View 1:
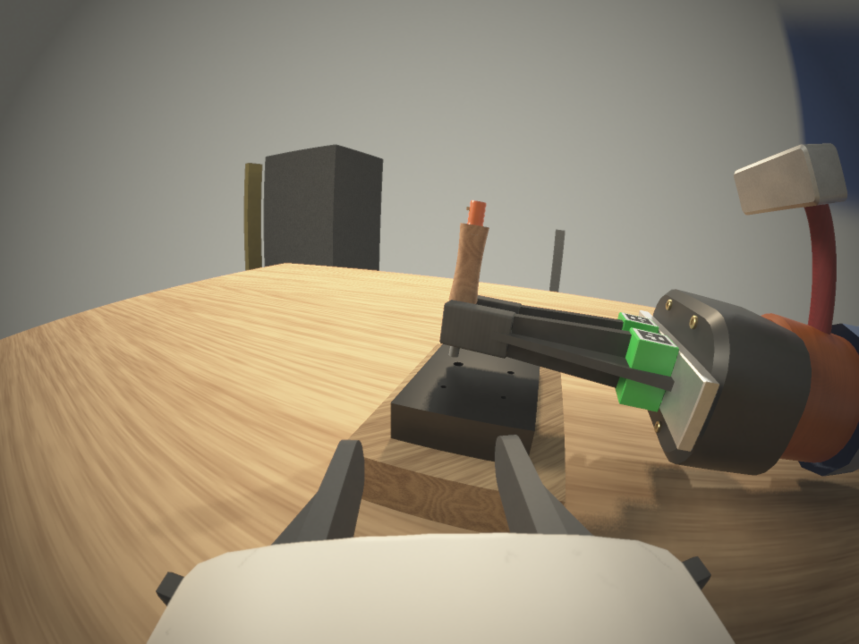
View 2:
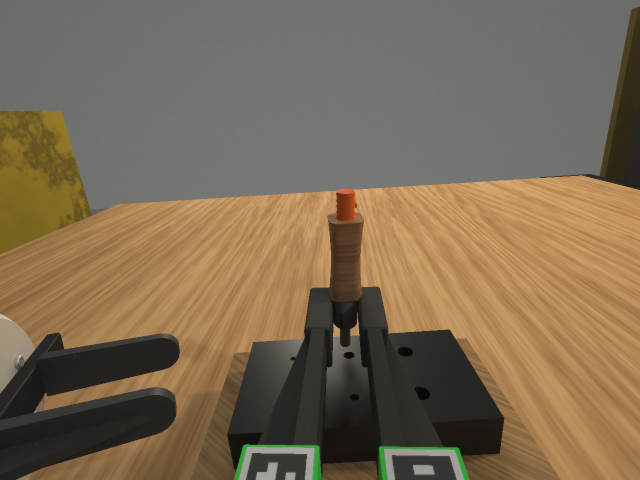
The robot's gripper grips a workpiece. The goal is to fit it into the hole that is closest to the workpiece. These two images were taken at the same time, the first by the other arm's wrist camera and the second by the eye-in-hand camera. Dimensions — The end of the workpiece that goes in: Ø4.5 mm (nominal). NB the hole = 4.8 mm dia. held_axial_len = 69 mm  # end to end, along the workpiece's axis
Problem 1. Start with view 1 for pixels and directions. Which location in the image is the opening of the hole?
(458, 364)
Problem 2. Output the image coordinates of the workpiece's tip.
(453, 355)
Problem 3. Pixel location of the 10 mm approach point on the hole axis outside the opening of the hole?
(460, 344)
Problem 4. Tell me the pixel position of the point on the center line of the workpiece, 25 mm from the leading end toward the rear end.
(462, 303)
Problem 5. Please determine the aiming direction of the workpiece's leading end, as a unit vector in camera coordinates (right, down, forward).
[-0.14, 0.95, 0.28]
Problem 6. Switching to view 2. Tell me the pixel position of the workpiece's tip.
(345, 343)
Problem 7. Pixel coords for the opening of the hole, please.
(349, 355)
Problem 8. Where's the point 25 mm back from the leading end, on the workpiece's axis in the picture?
(345, 295)
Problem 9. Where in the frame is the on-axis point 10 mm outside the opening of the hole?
(347, 335)
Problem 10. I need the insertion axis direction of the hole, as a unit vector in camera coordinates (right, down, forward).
[0.07, 0.94, 0.33]
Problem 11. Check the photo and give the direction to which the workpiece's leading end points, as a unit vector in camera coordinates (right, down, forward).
[0.03, 0.91, 0.41]
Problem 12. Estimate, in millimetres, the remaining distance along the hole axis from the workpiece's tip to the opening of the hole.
4 mm
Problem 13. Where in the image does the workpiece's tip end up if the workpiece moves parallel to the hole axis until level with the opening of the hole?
(345, 352)
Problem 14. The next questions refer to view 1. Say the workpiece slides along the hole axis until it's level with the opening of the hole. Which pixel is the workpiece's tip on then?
(452, 364)
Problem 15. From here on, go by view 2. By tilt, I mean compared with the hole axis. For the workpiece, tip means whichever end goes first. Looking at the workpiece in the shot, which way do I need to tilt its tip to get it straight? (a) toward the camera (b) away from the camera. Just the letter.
a
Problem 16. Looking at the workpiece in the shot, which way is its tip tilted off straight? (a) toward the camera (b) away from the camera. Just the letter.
b
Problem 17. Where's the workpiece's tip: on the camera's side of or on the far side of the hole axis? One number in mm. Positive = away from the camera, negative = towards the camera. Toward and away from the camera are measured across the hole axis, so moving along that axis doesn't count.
2
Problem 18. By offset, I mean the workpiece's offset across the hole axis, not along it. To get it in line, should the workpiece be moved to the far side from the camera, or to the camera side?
To the camera side, 2 mm.
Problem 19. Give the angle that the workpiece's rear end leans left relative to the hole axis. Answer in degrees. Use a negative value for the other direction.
-2.7
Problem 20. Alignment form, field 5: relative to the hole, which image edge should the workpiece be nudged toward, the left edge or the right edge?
Right edge
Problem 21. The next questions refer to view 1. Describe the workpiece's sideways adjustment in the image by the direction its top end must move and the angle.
Left, 5.1°
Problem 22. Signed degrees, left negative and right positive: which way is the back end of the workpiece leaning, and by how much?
+5.1°
